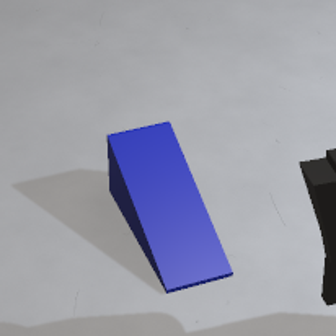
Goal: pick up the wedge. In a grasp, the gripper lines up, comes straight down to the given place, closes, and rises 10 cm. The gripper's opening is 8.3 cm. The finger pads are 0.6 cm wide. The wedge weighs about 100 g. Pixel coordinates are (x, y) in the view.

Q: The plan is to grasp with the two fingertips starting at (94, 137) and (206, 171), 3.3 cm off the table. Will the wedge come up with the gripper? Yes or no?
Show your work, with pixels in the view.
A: Way in: clear.
The fingers overlap it by 1.3 cm from their tips.
They meet a corner or a slope.
That's too steep for friction to hold.
Answer: No
